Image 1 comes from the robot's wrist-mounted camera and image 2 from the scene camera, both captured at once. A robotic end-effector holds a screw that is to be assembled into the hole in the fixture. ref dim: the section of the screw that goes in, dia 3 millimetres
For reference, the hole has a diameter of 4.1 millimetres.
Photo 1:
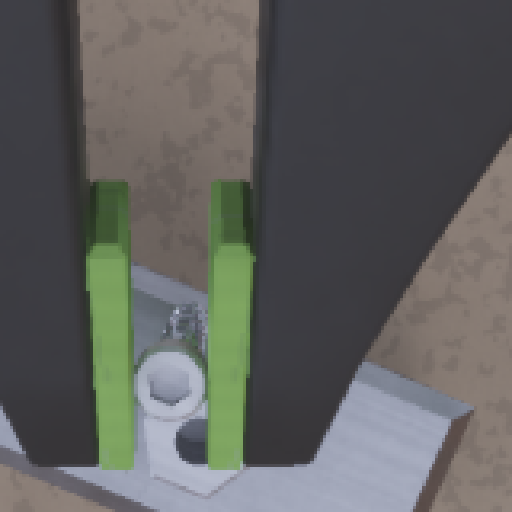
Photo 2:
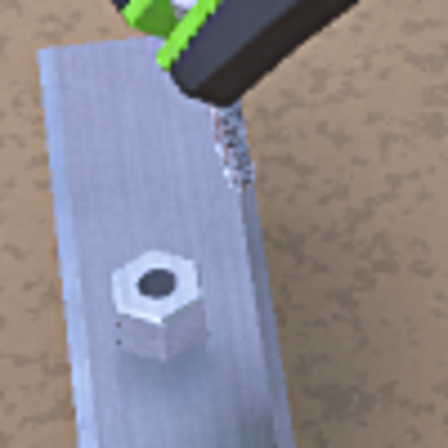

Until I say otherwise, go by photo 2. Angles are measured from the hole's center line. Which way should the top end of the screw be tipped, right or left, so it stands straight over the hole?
It should be tipped right.
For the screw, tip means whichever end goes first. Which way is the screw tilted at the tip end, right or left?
Right
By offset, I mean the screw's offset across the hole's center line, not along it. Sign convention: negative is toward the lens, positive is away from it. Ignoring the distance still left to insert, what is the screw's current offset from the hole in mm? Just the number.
5.1
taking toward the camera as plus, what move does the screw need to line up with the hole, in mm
+5.1 mm
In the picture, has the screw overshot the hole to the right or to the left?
It has overshot to the right.
